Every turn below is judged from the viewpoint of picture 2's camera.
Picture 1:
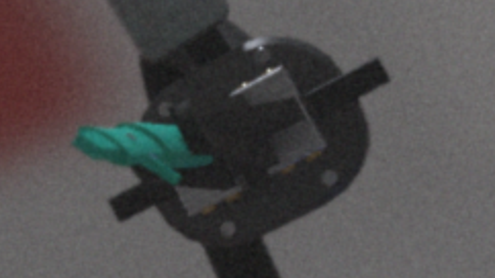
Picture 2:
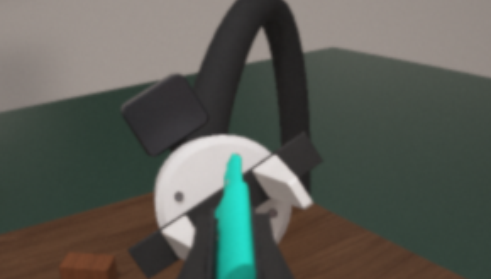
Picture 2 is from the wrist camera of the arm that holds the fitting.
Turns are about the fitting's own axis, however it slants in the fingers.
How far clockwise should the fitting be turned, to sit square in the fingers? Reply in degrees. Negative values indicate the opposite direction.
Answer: -29
